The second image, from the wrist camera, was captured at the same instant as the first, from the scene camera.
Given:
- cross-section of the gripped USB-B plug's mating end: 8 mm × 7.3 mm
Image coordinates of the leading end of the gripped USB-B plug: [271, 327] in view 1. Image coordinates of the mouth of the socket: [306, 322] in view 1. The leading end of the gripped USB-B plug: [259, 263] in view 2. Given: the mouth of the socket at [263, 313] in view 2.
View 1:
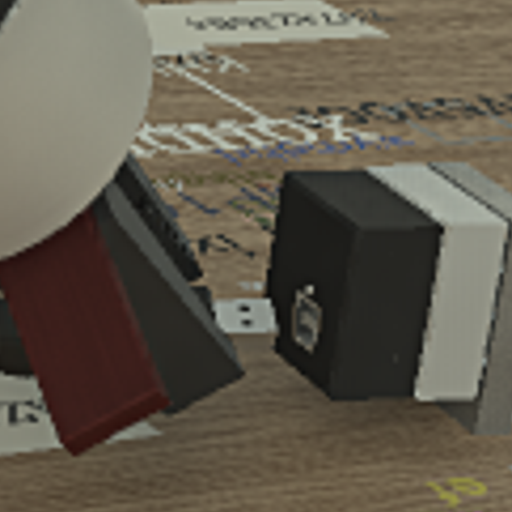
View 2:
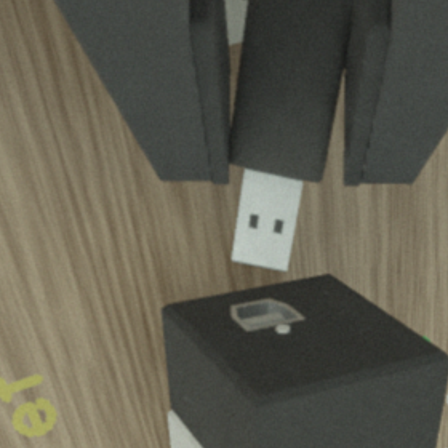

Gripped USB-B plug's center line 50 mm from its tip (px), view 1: [11, 334]
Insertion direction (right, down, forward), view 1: [0.91, -0.04, 0.41]
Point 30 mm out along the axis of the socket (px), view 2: [262, 81]
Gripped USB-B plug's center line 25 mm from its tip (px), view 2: [292, 59]
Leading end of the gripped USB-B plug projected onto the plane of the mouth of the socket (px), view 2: [259, 312]
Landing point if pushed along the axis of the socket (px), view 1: [306, 326]

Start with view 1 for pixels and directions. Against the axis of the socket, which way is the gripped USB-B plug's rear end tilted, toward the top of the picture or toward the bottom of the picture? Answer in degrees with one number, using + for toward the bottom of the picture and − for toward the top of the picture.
-0.8

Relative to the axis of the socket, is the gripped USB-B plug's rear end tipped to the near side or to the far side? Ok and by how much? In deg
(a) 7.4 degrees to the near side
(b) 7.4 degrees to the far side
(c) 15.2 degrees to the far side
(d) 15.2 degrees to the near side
c

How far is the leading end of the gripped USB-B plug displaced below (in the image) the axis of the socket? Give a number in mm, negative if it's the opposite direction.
0.7

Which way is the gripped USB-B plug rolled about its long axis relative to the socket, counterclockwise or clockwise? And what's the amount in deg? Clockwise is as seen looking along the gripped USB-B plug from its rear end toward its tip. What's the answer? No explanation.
Clockwise, 27.5 degrees

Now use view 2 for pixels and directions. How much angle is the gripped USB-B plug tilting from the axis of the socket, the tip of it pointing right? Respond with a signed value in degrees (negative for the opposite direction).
-10.4
